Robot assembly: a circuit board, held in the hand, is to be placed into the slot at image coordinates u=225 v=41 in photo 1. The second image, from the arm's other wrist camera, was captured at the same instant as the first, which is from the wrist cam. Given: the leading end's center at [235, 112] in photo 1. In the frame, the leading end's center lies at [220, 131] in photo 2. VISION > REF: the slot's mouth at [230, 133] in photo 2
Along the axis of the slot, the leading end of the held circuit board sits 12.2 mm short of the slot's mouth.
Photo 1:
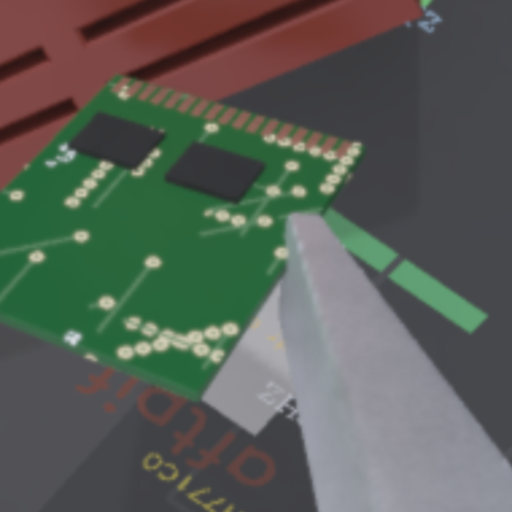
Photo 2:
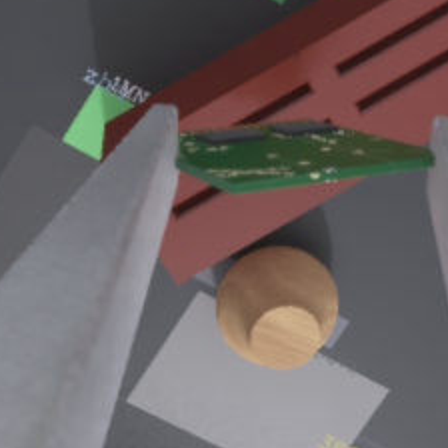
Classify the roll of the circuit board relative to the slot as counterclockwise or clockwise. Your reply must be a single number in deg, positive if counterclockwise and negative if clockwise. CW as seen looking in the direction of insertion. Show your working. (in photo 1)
Across its leading end, its midline runs from [116, 77] to [365, 150]
Matched to the slot, that would run from [134, 135] to [351, 85]
So it's rolled about 30° clockwise
=> -30
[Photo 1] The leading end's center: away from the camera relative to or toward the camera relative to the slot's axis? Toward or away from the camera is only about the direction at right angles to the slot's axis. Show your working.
Photo 1: leading end at [235, 112], slot at [225, 41]
Photo 2: leading end at [220, 131], slot at [230, 133]
Let g be the gap along the axis, d the offset away from photo 1's camera, and s the offset to the right in photo 1
s ≈ 3.9 mm
In photo 1 it looks 8.6 mm out along the axis: 0.39 g + 0.92 d - 0.02 s = 8.6
In photo 2 it looks -0.8 mm out along the axis: 0.35 g - 0.85 d - 0.39 s = -0.8
Solving: g = 12.3 mm, d = 4.2 mm
=> away
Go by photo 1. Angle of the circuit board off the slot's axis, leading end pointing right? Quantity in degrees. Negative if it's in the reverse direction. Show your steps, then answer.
Leading end at [235, 112]
30 mm back along its center line: [123, 246]
If it were straight, that would be at [206, 224]
The difference has a component of 74.0 px left
At about 8.75 px/mm, that's 74.0 / 8.75 = 8.5 mm
Its tail end leans asin(8.5 / 30) = 16° that way, so its leading end points right
=> 16
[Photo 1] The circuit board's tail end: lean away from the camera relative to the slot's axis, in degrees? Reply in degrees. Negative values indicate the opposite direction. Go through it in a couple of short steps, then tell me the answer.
Leading end at [235, 112]
30 mm back along its center line: [123, 246]
If it were straight, that would be at [206, 224]
The difference has a component of 54.3 px away from the camera
At about 7.42 px/mm, that's 54.3 / 7.42 = 7.3 mm
Its tail end leans asin(7.3 / 30) = 14° that way, so its leading end points toward the camera
=> 14
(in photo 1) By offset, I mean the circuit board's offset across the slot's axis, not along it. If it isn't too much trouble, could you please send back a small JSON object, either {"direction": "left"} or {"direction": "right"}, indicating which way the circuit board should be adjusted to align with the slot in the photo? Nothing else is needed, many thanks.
{"direction": "left"}
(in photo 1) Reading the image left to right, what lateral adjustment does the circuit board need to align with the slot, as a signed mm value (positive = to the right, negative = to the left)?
-3.9 mm
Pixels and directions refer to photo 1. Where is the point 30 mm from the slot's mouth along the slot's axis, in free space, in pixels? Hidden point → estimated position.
[196, 135]
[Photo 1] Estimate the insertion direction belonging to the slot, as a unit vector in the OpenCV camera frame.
[0.23, -0.40, 0.89]
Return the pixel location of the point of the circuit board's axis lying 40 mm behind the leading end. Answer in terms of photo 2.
[325, 166]
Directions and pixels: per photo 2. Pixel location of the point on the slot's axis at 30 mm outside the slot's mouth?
[245, 193]
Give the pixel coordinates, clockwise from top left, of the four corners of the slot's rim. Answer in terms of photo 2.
[148, 174], [307, 82], [312, 92], [153, 183]
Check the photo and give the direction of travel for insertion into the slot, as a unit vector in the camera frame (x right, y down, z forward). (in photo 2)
[-0.11, -0.23, 0.97]
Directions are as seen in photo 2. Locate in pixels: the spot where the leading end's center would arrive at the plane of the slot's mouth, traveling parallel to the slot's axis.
[215, 110]
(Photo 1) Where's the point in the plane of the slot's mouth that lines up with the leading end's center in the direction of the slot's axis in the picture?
[244, 75]
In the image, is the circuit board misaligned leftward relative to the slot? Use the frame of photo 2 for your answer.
Yes
